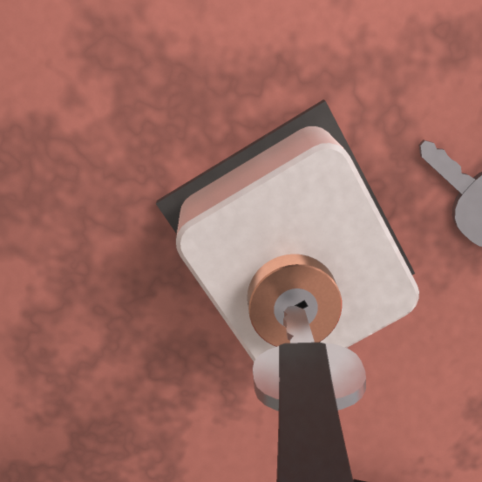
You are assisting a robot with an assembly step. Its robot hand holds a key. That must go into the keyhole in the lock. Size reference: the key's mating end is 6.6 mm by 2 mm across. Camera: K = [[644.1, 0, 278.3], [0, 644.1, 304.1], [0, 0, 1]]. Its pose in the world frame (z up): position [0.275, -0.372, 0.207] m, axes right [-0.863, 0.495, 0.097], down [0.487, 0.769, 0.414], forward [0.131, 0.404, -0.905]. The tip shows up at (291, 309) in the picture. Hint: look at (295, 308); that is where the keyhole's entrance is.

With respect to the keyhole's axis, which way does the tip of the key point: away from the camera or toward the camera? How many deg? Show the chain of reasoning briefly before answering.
If it were straight, the key would be seen about 26° from end-on
It's seen about 26° from end-on
Its rear end leans 26 - 26 = 0°
Final answer: 0°

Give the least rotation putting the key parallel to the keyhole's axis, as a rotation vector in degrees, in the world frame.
[1, -1, 0]

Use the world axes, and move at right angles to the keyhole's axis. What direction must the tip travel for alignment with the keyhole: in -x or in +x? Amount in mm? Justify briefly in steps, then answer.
Move right ≈ 1.2 mm, along [-0.97, 0.26, 0.00]
Move away from the camera ≈ 2.1 mm, along [0.26, 0.97, 0.00]
x: 1.2 × -0.97 + 2.1 × 0.26 = -0.6 mm
Final answer: 0.6 mm -x

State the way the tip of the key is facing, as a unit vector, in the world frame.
[-0.01, -0.01, -1.00]

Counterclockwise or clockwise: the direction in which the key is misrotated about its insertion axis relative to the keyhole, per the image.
clockwise

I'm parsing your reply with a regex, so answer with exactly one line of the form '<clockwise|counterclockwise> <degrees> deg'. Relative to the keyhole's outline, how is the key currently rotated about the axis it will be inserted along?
clockwise 28 deg

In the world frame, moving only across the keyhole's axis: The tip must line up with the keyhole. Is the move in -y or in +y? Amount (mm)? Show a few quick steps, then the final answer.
Move right ≈ 1.2 mm, along [-0.97, 0.26, 0.00]
Move away from the camera ≈ 2.1 mm, along [0.26, 0.97, 0.00]
y: 1.2 × 0.26 + 2.1 × 0.97 = 2.3 mm
Final answer: 2.3 mm +y

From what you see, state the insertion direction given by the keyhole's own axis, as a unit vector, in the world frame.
[0.00, 0.00, -1.00]

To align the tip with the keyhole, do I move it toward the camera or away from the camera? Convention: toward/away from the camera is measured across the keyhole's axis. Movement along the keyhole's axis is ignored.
Away

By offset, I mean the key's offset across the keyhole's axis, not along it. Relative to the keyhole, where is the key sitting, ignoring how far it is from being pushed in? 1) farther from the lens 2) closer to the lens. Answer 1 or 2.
2

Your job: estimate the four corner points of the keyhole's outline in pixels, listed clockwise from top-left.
(283, 311), (304, 299), (308, 306), (287, 317)

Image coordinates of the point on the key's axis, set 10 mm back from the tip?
(295, 325)

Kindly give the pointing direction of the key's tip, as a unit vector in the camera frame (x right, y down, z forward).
[-0.09, -0.43, 0.90]

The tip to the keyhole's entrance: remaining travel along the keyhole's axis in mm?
3.9 mm

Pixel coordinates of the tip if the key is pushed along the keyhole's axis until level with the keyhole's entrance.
(290, 303)
